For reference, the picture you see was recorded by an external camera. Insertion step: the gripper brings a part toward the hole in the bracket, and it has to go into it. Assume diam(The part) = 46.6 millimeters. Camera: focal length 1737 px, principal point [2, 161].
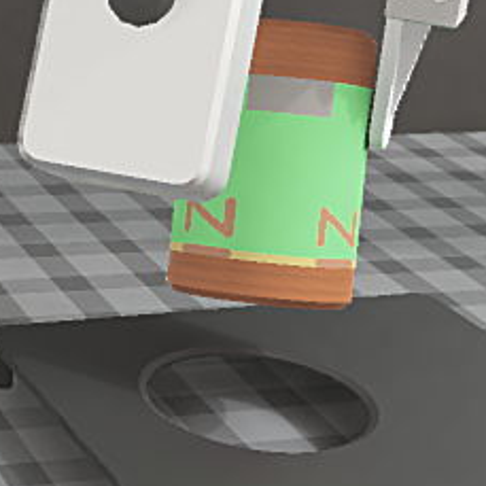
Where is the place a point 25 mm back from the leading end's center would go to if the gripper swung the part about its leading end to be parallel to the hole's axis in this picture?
[270, 206]

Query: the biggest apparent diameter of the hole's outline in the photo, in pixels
226 px

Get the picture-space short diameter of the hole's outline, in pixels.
93 px

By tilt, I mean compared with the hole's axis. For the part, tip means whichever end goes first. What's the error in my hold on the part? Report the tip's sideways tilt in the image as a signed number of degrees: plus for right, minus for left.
2°

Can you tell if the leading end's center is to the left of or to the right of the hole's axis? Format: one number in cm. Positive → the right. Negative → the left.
-0.35

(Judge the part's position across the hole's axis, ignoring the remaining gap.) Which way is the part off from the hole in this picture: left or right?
left

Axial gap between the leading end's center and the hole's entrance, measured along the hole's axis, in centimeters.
2.09 cm

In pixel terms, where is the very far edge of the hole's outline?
[264, 352]

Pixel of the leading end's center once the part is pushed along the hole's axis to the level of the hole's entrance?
[247, 373]

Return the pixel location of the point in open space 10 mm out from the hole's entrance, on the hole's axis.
[263, 359]

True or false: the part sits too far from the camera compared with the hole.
True

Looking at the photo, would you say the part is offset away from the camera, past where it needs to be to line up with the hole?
Yes

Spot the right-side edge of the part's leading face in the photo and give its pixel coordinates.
[342, 308]

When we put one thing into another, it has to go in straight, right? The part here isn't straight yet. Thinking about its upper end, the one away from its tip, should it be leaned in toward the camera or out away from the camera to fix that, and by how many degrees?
In toward the camera, 18 degrees.

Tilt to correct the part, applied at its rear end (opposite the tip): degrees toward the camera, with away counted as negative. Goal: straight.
18°

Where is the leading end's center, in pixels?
[257, 298]

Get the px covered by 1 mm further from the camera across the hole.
1.7

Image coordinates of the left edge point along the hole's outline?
[147, 378]

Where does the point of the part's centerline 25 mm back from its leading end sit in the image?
[267, 200]

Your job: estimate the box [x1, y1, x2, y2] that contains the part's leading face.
[174, 288, 342, 309]

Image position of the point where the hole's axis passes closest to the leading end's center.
[269, 319]

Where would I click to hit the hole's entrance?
[258, 395]

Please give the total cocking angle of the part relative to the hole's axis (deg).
18°
